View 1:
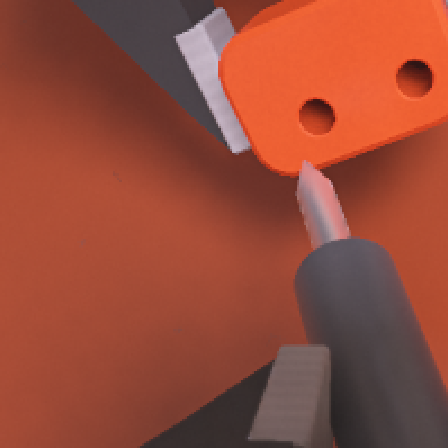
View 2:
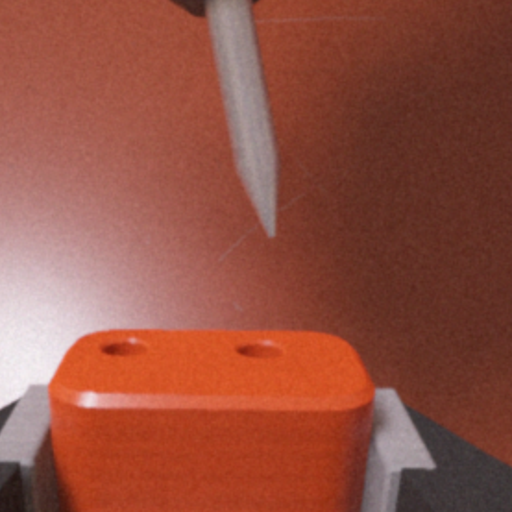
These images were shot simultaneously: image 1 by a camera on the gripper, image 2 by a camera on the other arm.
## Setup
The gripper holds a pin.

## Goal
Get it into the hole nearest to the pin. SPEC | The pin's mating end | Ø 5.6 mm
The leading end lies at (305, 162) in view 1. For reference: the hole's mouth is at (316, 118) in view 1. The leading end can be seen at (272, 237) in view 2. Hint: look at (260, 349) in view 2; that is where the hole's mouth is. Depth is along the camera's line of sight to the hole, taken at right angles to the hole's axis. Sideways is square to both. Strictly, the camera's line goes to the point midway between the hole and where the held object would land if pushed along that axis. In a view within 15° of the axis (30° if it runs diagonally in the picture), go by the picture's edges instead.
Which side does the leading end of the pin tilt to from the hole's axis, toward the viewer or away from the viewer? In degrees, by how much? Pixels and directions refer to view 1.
2 deg toward
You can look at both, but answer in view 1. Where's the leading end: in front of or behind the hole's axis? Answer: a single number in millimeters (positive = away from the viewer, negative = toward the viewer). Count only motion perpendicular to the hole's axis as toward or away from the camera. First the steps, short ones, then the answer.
View 1: leading end at (305, 162), hole at (316, 118)
View 2: leading end at (272, 237), hole at (260, 349)
Let g be the gap along the axis, d the offset away from view 1's camera, and s the offset to the right in view 1
s ≈ 1.4 mm
In view 1 it looks 6.8 mm out along the axis: 0.33 g + 0.94 d - 0.01 s = 6.8
In view 2 it looks 13.8 mm out along the axis: 0.94 g + 0.24 d + 0.24 s = 13.8
Solving: g = 13.7 mm, d = 2.4 mm
So: 2.4
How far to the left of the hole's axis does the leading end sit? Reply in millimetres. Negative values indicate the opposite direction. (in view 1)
-1.4
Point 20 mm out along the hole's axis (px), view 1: (296, 158)
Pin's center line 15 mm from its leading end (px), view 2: (248, 112)
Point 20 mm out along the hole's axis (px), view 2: (268, 186)
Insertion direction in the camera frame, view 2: [-0.01, 0.89, 0.45]
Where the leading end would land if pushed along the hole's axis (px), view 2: (266, 342)
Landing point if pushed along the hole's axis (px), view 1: (318, 134)
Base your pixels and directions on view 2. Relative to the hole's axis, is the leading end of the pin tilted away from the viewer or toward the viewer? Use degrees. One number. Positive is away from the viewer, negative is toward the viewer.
-17
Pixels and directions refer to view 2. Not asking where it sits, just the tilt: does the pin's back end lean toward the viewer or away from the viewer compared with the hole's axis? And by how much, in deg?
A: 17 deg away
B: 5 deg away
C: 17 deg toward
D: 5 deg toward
A
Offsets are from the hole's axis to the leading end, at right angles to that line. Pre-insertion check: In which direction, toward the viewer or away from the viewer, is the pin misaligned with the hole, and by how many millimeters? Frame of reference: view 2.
Away from the viewer, 2.7 mm
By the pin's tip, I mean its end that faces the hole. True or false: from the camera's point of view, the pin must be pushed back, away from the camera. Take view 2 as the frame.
False
